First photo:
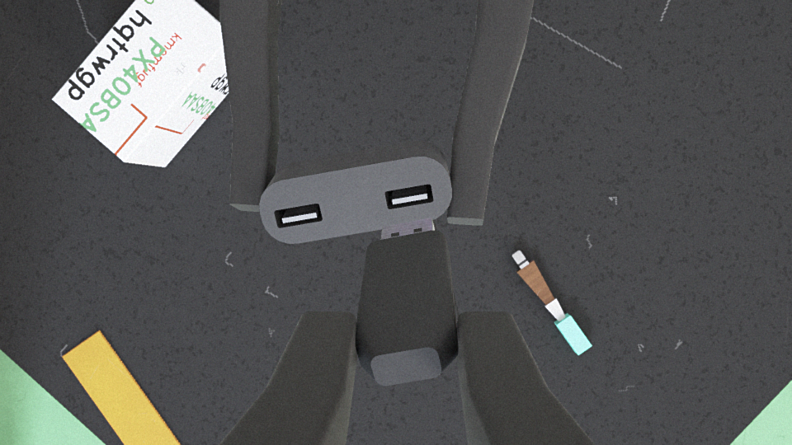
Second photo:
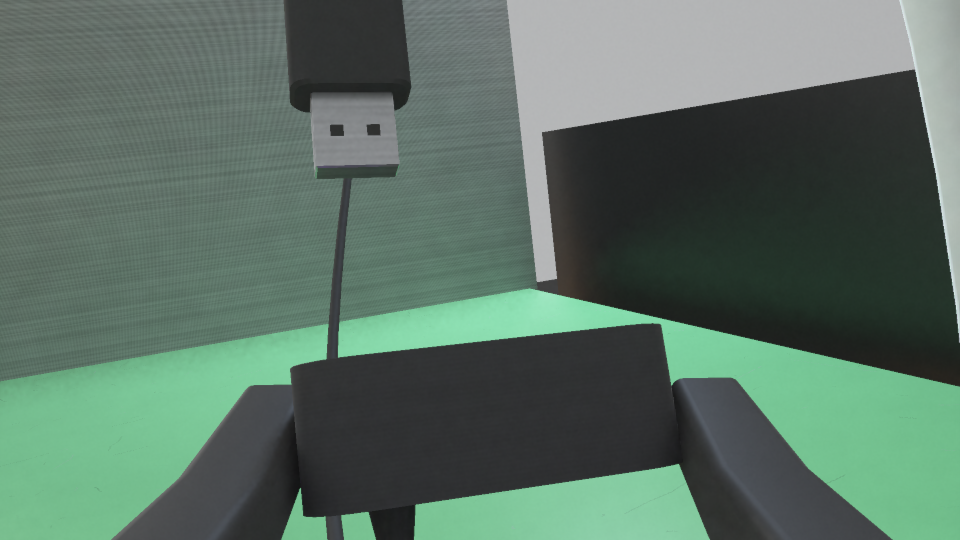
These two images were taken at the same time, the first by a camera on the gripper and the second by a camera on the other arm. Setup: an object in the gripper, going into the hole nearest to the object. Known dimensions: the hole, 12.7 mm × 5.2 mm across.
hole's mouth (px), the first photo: (409, 196)
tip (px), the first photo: (408, 230)
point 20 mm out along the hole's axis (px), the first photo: (409, 220)
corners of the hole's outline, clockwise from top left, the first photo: (384, 191), (430, 183), (433, 201), (387, 209)
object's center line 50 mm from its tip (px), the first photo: (406, 356)
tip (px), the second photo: (357, 172)
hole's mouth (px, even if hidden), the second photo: (376, 359)
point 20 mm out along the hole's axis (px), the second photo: (361, 221)
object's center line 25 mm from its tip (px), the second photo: (344, 21)
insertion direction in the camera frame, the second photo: [0.13, 0.98, -0.17]
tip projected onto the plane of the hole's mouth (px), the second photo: (377, 359)
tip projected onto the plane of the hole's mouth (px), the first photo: (408, 196)
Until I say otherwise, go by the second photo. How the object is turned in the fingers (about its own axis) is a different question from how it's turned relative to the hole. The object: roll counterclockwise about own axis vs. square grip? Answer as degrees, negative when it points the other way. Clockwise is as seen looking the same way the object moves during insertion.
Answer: 12
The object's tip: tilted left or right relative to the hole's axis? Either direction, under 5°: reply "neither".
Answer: neither
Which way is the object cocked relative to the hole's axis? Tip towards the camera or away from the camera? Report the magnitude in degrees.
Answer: towards, 6°
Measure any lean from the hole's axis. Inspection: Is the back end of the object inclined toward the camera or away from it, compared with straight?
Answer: The back end is inclined 6° away from the camera.
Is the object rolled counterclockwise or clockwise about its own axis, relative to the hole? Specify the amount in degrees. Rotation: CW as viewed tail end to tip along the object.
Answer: counterclockwise, 2°
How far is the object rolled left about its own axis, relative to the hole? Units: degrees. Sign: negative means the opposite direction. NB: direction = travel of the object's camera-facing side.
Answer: -2
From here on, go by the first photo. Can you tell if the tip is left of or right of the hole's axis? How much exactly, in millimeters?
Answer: left, 0.2 mm
